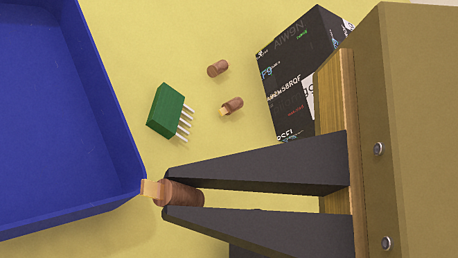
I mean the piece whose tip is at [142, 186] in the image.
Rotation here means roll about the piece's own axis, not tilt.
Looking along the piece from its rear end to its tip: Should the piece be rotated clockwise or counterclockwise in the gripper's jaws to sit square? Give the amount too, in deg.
2.0° clockwise
